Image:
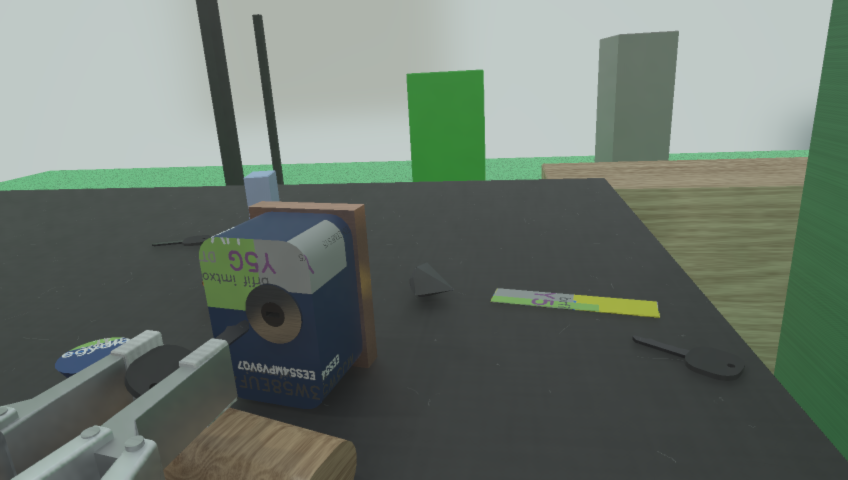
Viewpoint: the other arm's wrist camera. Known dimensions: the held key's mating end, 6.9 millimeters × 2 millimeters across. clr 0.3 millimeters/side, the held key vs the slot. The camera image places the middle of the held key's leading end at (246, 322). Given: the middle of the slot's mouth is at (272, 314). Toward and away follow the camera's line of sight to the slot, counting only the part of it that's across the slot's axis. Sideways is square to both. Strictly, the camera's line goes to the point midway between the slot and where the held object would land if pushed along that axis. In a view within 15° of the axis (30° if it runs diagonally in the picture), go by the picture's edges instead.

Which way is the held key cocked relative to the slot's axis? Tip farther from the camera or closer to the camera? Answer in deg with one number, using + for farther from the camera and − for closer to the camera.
0
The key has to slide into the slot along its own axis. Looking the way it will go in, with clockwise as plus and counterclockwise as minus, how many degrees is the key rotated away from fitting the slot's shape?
+31°
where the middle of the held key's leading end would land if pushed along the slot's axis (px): (272, 303)
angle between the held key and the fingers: 0 degrees
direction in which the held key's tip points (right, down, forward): [0.31, -0.29, 0.90]
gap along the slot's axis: 20 mm
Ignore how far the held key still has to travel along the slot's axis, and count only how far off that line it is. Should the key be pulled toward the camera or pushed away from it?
pushed
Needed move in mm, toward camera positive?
-4 mm
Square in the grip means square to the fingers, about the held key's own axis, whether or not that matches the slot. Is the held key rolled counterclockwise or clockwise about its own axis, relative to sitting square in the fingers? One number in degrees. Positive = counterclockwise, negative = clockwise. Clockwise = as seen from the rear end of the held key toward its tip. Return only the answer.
-31
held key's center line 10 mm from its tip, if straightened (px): (231, 333)
